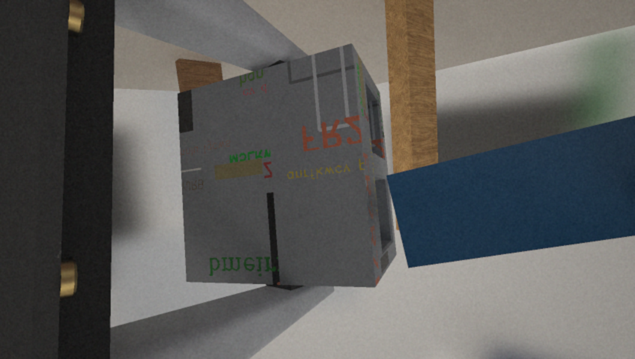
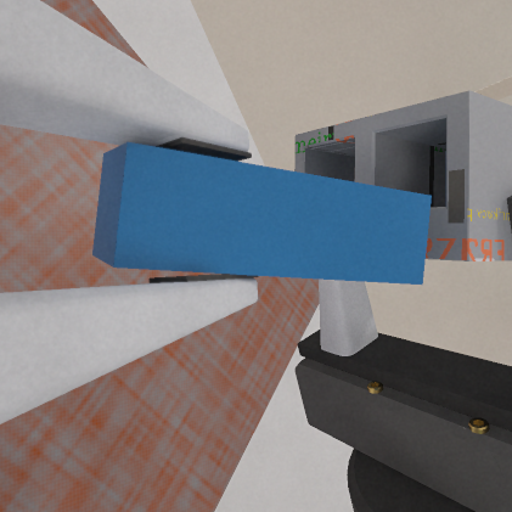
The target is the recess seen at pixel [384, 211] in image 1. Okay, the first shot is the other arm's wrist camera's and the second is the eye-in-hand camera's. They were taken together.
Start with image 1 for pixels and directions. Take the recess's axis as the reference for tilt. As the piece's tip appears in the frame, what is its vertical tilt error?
Tip tilted down
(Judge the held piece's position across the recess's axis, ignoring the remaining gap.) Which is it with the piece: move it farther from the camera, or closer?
Move it farther from the camera, 17 mm.
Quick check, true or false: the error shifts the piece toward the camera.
True
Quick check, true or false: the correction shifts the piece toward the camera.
False
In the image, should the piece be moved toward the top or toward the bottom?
Top
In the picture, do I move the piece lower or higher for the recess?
Move it higher in the picture.
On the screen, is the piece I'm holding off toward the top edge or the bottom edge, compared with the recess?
bottom
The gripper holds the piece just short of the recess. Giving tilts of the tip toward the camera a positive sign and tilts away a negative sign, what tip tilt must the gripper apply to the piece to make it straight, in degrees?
-3°
